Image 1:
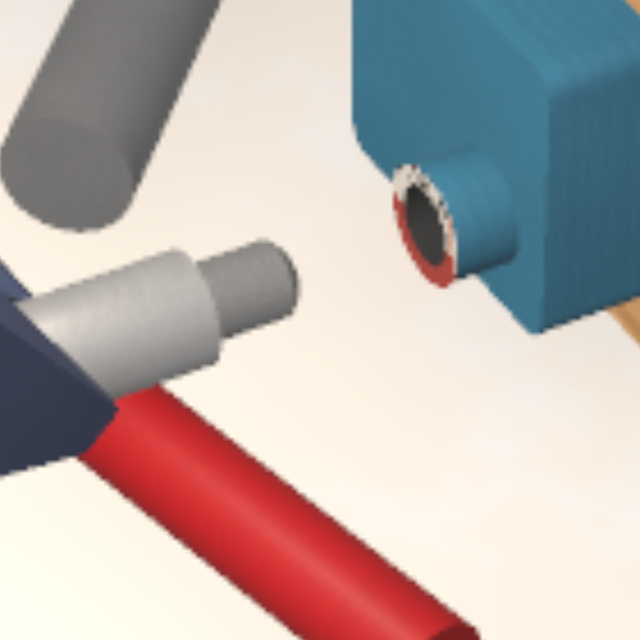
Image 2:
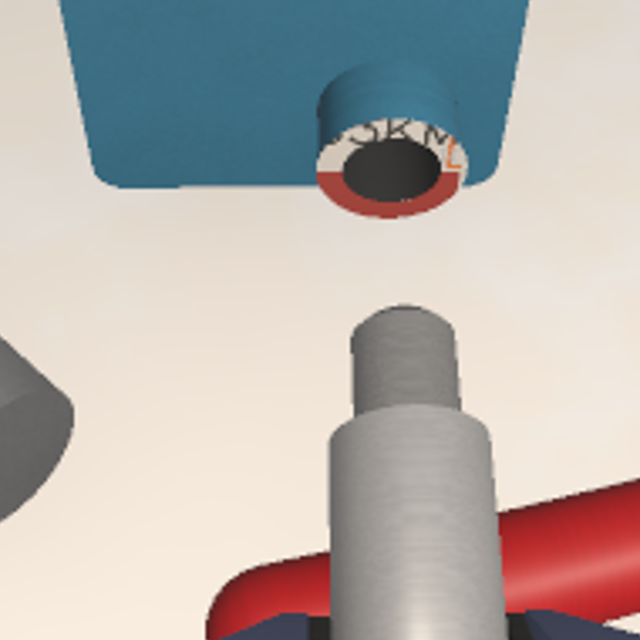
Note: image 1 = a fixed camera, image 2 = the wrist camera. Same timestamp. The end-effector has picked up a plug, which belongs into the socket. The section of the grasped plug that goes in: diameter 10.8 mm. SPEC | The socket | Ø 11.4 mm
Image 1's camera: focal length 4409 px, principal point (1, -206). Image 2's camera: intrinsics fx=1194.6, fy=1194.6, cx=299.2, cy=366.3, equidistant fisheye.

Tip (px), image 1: (286, 274)
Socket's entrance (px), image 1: (424, 225)
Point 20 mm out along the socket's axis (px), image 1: (293, 271)
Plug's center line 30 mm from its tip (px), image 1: (83, 345)
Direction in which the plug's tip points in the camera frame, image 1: [0.90, -0.27, 0.34]
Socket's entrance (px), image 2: (391, 171)
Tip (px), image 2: (402, 325)
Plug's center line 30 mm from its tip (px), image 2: (417, 598)
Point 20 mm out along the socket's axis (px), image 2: (401, 316)
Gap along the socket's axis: 21.1 mm
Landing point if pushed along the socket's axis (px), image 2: (391, 171)
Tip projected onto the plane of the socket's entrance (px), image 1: (424, 226)
